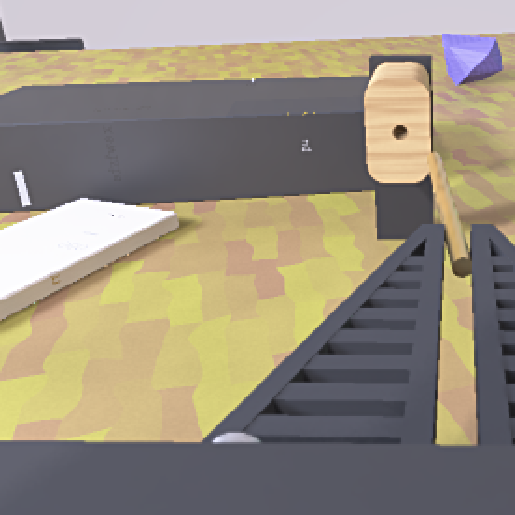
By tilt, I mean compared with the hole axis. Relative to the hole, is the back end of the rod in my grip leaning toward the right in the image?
Yes
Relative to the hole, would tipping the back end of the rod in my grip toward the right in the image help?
No
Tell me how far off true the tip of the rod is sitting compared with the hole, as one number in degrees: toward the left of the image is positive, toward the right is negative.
4°
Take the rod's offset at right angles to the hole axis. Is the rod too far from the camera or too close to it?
Too far from the camera, by 6.8 mm.
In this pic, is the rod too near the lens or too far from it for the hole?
Too far
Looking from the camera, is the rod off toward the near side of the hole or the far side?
Far side
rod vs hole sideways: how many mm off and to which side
9.8 mm, right
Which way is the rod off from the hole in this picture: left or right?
right
